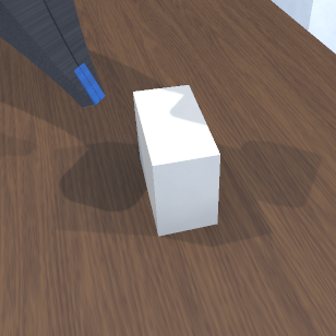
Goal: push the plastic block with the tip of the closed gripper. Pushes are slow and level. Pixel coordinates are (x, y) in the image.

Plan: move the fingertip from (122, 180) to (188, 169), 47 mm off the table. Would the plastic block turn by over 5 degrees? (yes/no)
yes

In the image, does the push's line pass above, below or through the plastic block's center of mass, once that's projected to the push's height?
Below it

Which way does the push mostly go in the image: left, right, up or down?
right
